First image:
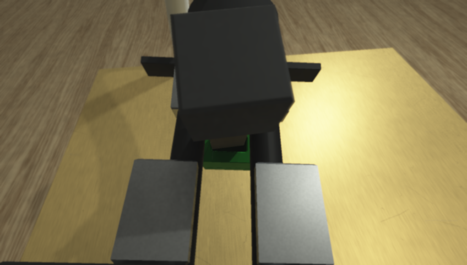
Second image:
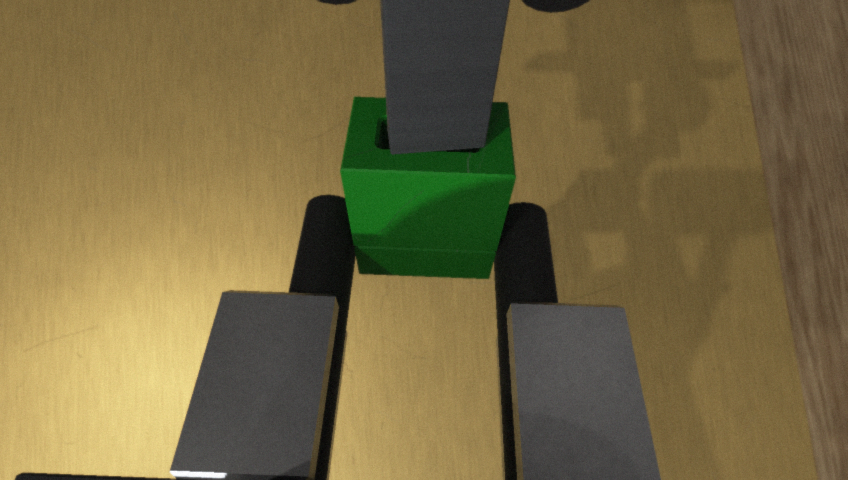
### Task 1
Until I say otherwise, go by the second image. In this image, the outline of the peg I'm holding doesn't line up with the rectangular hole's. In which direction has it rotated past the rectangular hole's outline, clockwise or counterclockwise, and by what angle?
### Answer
Counterclockwise, 9.2°.

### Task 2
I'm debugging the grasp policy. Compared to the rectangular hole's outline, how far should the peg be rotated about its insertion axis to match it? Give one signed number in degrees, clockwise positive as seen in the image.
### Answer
9.2°

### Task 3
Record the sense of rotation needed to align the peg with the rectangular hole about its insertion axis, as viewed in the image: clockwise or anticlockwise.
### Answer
clockwise

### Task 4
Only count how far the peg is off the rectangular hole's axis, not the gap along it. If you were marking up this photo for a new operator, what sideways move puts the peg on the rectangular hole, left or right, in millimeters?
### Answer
Left, 1.3 mm

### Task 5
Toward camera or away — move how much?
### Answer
1.5 mm away from the camera.

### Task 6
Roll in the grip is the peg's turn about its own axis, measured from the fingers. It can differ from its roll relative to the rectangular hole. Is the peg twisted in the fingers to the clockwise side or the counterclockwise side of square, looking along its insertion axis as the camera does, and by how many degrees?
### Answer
the counterclockwise side, 9.2 degrees

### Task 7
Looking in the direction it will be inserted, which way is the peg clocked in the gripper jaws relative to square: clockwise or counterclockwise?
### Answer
Counterclockwise

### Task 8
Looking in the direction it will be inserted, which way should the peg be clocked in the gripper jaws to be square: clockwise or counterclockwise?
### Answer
Clockwise
